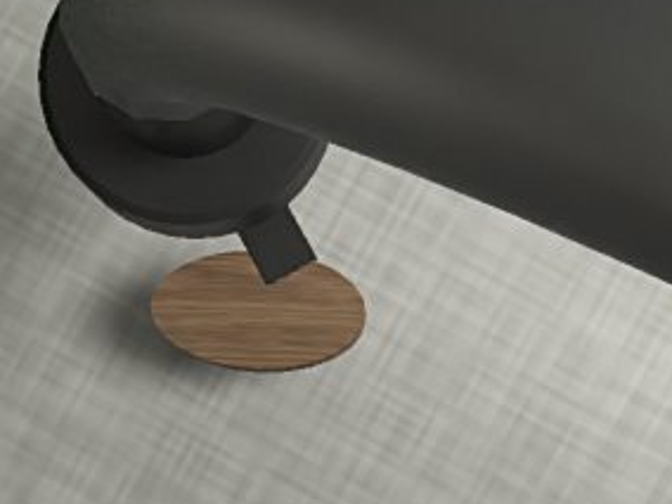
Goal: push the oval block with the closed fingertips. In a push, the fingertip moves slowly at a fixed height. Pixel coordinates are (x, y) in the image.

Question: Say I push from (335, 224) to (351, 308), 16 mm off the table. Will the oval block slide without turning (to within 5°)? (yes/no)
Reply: no
